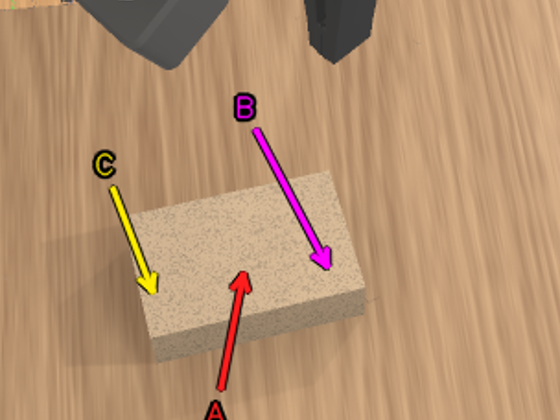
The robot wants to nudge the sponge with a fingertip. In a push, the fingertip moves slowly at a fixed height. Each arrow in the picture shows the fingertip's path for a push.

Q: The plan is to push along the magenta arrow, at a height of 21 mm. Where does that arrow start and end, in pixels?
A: From (256, 130) to (327, 265)

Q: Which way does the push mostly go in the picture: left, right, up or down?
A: down

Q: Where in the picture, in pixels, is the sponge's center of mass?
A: (244, 265)

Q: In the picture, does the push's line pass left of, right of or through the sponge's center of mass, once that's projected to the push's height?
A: Right of it

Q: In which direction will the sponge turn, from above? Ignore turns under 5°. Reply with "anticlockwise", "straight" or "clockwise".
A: clockwise
